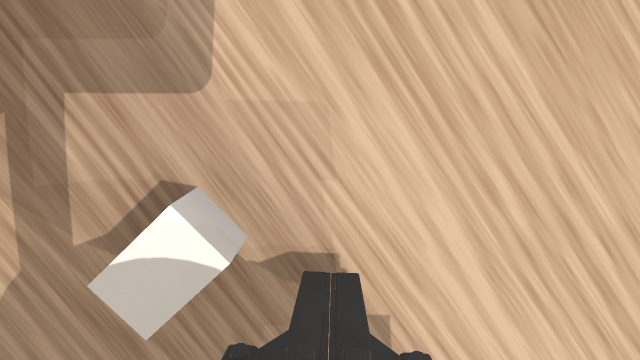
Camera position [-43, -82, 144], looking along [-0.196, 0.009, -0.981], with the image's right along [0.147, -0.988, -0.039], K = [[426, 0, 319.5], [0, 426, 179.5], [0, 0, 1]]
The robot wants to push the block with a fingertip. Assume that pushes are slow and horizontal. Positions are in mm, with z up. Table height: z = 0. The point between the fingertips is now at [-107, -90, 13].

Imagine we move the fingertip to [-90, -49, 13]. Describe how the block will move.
It slides, and turns counterclockwise by about 40° (seen from above).
